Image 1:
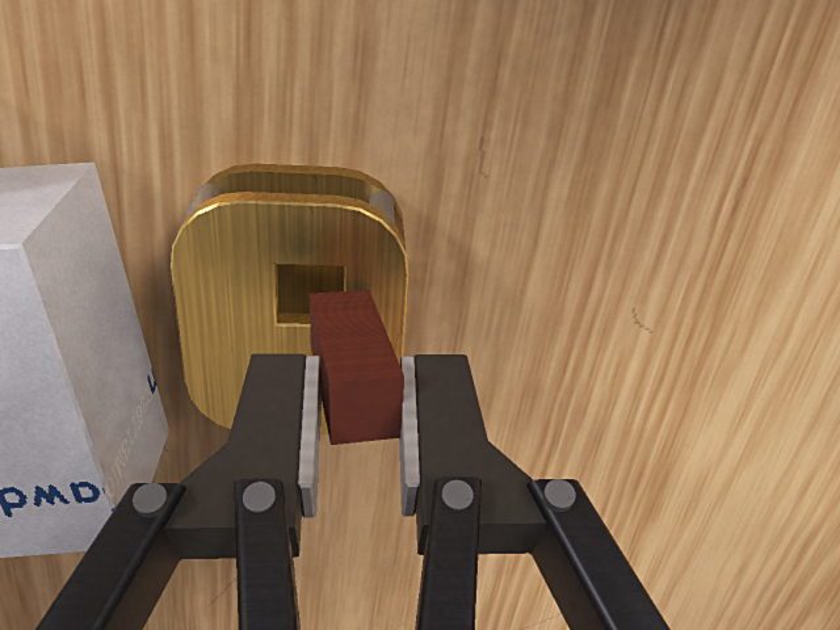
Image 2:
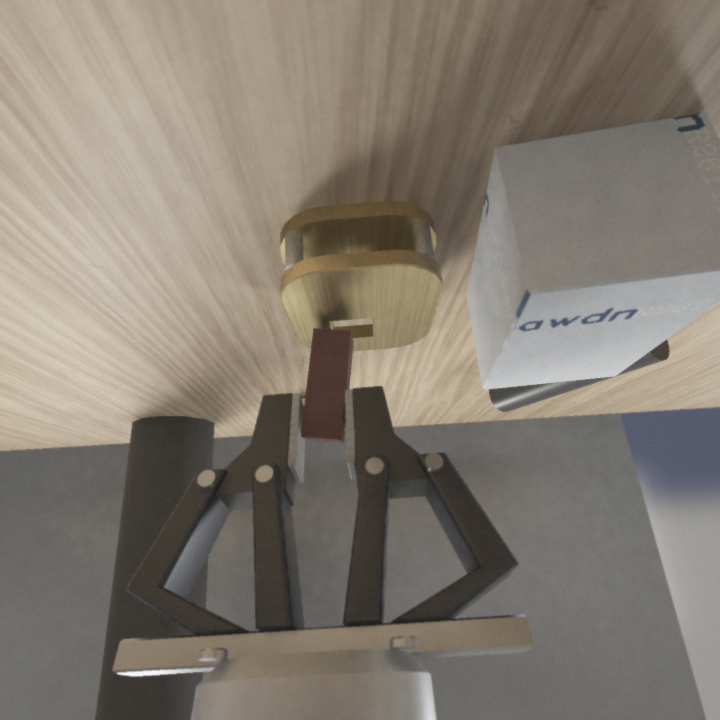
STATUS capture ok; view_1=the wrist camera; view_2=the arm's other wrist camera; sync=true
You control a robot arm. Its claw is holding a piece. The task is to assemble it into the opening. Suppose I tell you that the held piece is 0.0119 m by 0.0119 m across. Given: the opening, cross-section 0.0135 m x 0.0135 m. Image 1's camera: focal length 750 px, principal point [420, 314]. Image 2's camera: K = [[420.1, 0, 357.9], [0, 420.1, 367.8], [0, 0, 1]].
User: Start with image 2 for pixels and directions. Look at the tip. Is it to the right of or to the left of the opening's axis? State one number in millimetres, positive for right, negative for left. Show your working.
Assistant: Tip at [334, 335], opening at [353, 329]
Gap along the axis ≈ 3.1 mm
Pushed straight in, it lands at [333, 326]
Its miss has a component of 18.9 px left
Scale that way ≈ 3.03 px/mm
Offset = 18.9 / 3.03 = 6.2 mm
Answer: -6.2
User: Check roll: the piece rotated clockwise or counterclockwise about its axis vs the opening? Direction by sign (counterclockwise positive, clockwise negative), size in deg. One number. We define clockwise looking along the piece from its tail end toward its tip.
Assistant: 1
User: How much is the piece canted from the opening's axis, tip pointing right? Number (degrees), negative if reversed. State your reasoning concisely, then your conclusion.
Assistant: Tip at [334, 335]
30 mm back along its center line: [324, 428]
If it were straight, that would be at [339, 426]
The difference has a component of 15.0 px left
At about 3.3 px/mm, that's 15.0 / 3.3 = 4.5 mm
Its tail end leans asin(4.5 / 30) = 9° that way, so its tip points right
Answer: 9
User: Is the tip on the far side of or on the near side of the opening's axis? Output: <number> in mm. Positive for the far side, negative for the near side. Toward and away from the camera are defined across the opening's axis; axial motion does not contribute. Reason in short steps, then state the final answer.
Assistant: Image 2: tip at [334, 335], opening at [353, 329]
Image 1: tip at [339, 318], opening at [309, 296]
Let g be the gap along the axis, d the offset away from image 2's camera, and s the offset to the right in image 2
s ≈ -6.2 mm
In image 2 it looks 1.6 mm out along the axis: 0.91 g + 0.42 d + 0.01 s = 1.6
In image 1 it looks 3.6 mm out along the axis: 0.5 g - 0.86 d + 0.06 s = 3.6
Solving: g = 3.1 mm, d = -2.8 mm
Answer: -2.8
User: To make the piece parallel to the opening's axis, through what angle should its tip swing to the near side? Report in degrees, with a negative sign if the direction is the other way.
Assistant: -6
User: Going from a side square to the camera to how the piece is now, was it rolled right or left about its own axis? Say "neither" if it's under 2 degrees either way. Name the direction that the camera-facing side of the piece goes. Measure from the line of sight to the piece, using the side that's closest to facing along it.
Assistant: left
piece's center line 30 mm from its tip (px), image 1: [363, 398]
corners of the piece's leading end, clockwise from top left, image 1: [309, 293], [369, 289], [369, 342], [310, 347]
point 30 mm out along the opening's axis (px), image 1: [298, 386]
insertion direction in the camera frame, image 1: [-0.06, -0.52, 0.85]
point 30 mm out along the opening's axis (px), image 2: [359, 417]
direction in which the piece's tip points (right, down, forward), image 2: [0.09, -0.97, 0.24]
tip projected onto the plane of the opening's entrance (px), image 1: [340, 310]
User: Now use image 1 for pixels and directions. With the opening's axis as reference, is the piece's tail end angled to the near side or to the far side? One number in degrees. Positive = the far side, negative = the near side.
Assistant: -6
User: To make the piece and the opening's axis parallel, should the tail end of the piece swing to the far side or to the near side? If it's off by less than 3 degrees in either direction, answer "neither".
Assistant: far side
